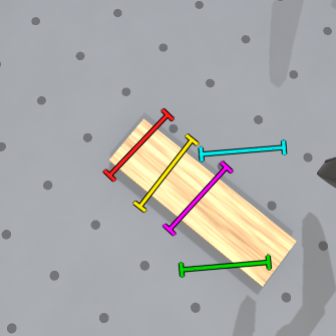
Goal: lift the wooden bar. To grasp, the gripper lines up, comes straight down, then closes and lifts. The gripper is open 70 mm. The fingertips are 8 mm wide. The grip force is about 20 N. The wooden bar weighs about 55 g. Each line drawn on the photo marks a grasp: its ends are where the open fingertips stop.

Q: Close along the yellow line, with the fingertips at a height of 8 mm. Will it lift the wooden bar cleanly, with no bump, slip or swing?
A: Yes.
